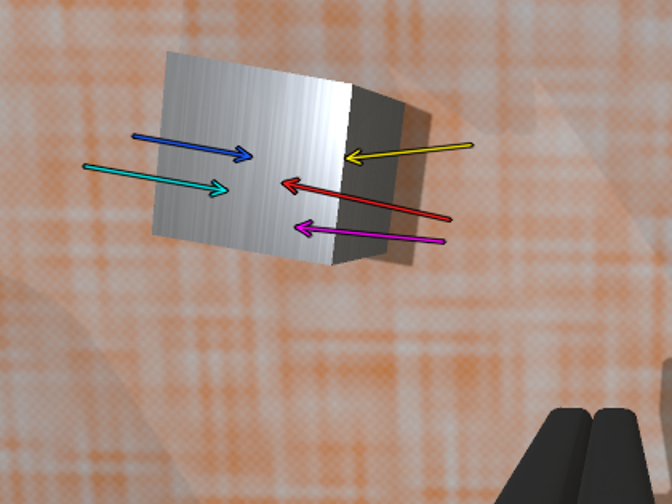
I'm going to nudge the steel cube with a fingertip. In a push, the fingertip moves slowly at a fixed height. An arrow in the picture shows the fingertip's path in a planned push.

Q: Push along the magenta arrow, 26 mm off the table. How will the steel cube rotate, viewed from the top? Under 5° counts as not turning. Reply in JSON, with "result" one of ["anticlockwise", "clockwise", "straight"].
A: {"result": "clockwise"}
